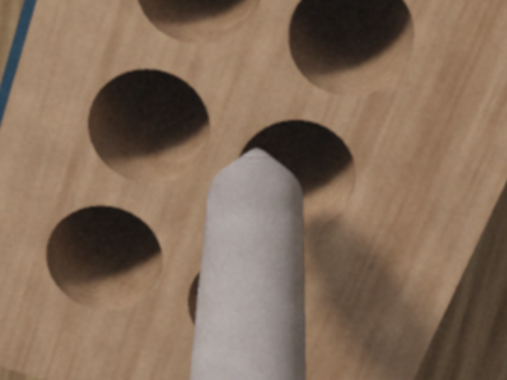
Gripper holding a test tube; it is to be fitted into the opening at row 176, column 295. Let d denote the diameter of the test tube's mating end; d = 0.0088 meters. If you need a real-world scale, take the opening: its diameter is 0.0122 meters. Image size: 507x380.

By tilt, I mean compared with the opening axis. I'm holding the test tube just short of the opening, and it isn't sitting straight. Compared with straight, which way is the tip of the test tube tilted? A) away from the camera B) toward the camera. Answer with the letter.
B

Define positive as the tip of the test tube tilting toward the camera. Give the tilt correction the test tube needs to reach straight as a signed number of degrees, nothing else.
-6

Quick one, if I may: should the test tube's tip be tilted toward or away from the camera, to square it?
Away

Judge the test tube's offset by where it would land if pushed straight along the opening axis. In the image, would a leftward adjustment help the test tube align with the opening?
No

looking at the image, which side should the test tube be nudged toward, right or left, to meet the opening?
right

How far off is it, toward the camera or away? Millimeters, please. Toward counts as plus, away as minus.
+4.1 mm

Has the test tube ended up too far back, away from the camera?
No
